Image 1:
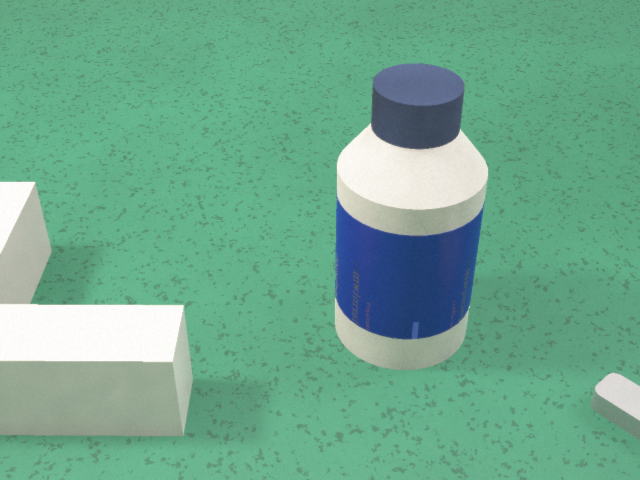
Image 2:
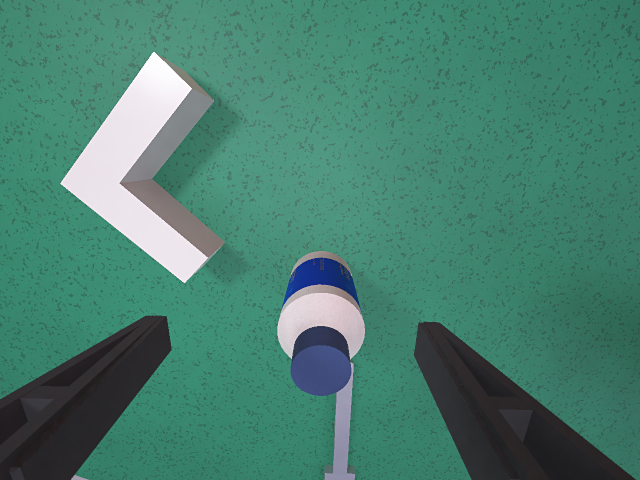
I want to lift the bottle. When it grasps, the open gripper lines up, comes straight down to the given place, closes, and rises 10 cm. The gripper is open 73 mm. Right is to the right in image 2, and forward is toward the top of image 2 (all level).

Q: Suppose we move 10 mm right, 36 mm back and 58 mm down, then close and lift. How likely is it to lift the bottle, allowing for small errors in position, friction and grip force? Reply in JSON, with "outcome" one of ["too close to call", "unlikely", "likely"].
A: {"outcome": "likely"}

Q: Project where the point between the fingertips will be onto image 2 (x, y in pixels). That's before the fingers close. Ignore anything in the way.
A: [324, 327]

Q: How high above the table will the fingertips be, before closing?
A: 75 mm
